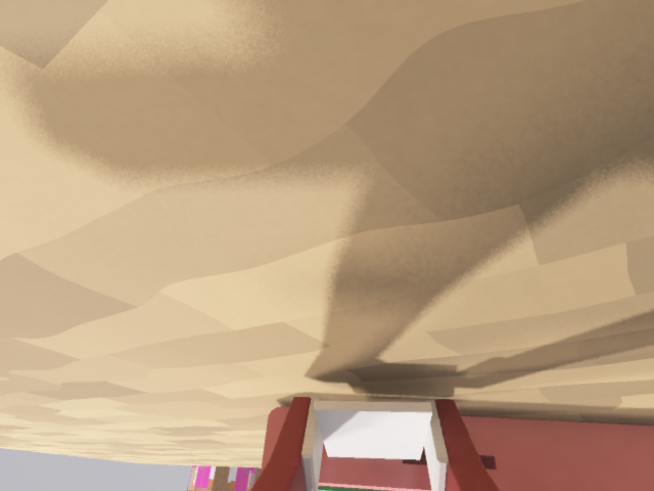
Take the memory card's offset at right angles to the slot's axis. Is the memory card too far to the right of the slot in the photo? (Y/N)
N
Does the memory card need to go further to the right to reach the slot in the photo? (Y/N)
Y
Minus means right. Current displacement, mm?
21 mm
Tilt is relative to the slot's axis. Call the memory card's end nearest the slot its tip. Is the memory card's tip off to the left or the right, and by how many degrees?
The right, 1.6°
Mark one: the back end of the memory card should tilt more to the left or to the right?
right
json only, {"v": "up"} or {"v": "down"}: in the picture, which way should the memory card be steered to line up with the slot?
{"v": "down"}
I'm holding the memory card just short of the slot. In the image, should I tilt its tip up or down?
Up
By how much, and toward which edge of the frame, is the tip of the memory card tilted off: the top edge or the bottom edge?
10.8° toward the bottom edge
